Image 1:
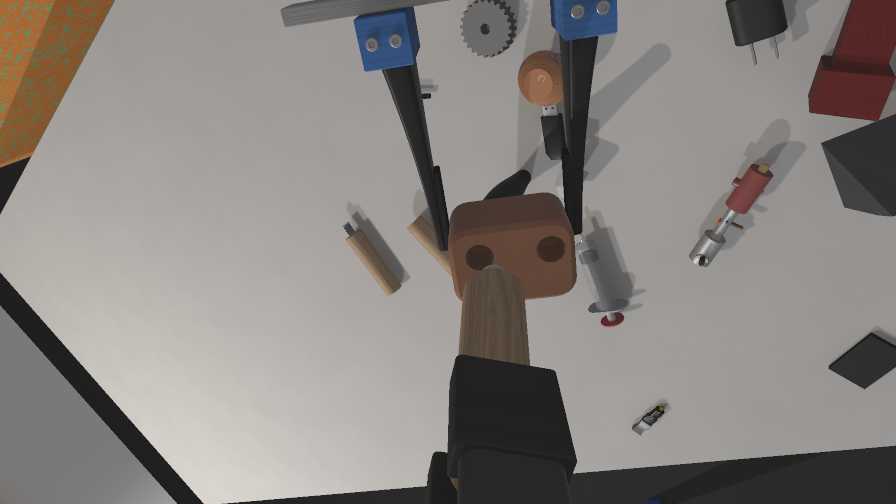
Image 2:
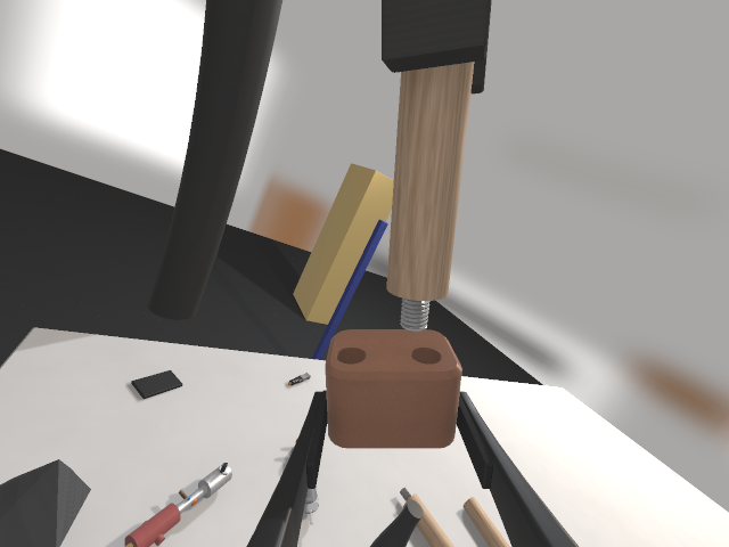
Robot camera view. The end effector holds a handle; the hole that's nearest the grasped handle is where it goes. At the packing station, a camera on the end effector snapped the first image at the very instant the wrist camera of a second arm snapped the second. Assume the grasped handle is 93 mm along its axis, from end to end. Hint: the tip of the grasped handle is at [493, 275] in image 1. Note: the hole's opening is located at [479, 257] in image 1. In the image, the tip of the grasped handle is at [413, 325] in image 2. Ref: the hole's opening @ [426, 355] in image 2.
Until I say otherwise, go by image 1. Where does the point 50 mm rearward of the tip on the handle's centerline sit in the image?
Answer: [493, 357]
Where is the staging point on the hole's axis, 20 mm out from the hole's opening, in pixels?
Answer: [480, 283]
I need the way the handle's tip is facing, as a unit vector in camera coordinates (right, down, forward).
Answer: [0.07, -0.44, 0.90]
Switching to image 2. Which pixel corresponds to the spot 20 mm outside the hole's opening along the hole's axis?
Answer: [429, 304]
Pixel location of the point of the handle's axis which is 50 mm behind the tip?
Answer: [426, 182]
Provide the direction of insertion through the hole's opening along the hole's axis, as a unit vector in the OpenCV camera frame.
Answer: [0.00, 0.96, 0.29]
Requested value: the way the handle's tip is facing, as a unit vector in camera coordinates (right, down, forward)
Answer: [-0.03, 0.95, 0.29]
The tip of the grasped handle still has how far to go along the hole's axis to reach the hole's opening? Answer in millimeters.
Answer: 10.7 mm
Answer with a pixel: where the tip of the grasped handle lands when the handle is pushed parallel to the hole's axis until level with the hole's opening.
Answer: [412, 351]
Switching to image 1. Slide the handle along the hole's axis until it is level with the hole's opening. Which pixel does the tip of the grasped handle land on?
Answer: [492, 262]
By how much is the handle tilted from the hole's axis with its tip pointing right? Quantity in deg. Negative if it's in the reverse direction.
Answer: 2
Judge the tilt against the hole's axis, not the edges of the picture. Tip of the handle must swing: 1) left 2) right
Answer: 1
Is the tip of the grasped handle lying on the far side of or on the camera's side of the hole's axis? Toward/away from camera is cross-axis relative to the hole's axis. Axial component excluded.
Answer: Far side
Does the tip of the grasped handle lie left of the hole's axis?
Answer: No
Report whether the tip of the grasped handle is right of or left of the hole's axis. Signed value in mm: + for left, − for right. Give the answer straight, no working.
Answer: -4.9
